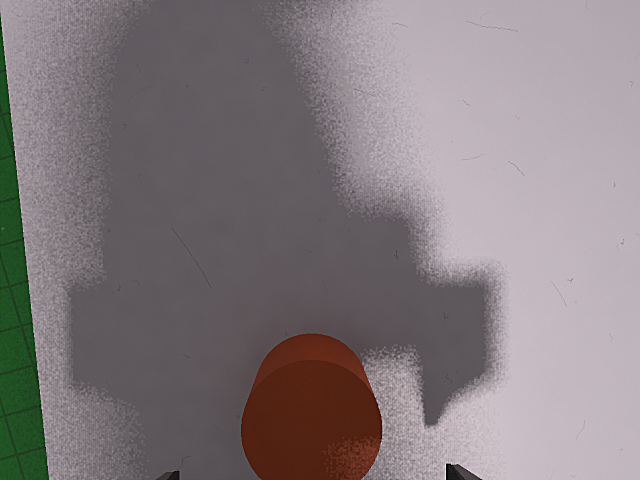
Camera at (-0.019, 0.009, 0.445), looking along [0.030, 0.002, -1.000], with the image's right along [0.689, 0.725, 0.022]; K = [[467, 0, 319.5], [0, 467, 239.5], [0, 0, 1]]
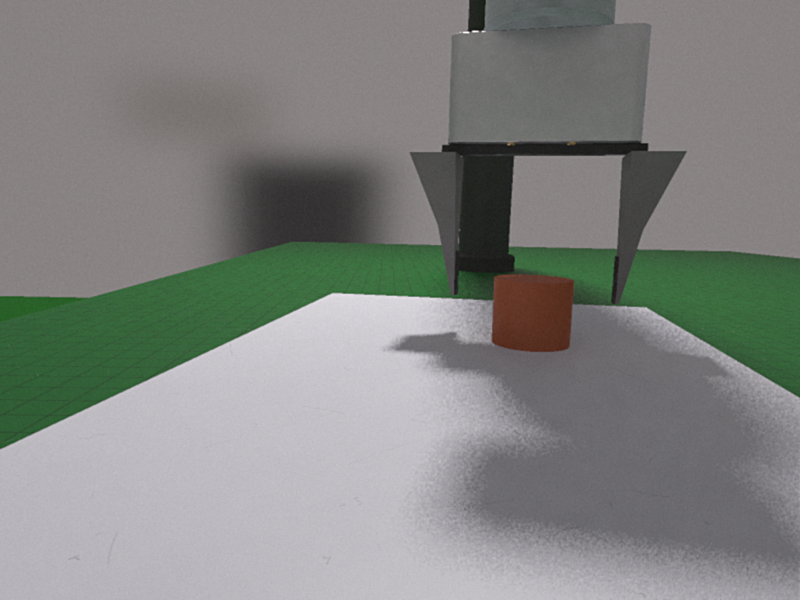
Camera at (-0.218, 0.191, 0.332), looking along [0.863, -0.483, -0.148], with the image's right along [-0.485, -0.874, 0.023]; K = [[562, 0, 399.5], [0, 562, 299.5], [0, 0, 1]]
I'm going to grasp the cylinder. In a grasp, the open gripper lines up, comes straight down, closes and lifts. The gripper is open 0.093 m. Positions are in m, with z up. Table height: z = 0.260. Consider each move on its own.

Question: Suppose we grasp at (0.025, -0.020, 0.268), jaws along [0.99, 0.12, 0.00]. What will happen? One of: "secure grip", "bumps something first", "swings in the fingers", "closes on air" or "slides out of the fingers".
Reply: secure grip

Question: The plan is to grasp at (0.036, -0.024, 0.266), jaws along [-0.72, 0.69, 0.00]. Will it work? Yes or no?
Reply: Yes

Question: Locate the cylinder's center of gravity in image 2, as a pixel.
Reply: (531, 311)

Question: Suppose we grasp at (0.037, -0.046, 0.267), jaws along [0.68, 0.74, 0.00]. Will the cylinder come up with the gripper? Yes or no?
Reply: Yes

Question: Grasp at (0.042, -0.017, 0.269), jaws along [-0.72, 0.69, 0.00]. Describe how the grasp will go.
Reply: It slips out as the fingers close.
